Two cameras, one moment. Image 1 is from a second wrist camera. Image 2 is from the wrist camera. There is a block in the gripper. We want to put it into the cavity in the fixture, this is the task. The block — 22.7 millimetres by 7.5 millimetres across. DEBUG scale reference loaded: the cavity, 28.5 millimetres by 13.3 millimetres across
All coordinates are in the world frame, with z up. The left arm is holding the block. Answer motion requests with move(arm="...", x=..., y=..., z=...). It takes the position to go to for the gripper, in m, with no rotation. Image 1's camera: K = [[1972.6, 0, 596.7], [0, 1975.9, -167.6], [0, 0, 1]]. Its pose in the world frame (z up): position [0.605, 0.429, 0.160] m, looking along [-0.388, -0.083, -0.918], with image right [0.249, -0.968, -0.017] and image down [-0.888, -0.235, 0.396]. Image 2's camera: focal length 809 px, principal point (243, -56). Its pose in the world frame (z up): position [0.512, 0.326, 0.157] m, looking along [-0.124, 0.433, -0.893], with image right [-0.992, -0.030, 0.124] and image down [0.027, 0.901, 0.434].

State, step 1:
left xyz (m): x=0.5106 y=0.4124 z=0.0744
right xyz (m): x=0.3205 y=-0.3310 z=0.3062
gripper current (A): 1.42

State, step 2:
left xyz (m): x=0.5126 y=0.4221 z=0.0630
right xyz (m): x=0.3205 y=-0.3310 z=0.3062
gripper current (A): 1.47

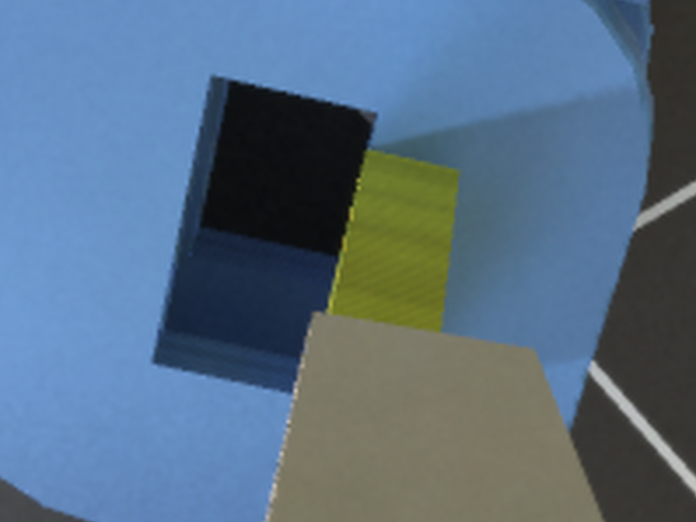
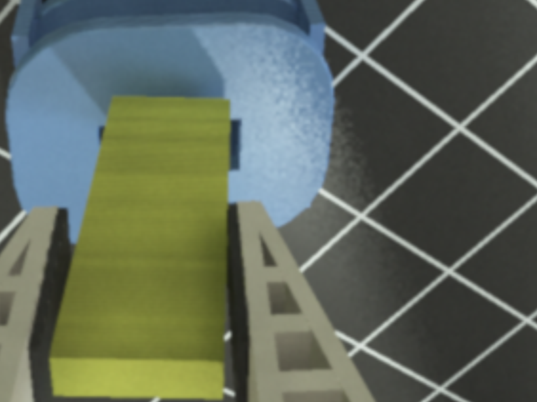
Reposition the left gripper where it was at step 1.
move(arm="left", x=0.5106, y=0.4124, z=0.0744)

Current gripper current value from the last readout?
1.47 A

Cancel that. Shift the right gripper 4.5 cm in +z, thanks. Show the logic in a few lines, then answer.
Now at x=0.3205 y=-0.3310 z=0.3062
Move by x=0.0000 y=0.0000 z=0.0450
x: 0.3205 + 0.0000 = 0.3205
y: -0.3310 + 0.0000 = -0.3310
z: 0.3062 + 0.0450 = 0.3512
So: move(arm="right", x=0.3205, y=-0.3310, z=0.3512)

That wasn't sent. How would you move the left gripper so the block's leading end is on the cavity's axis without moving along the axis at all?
move(arm="left", x=0.5129, y=0.4322, z=0.0630)
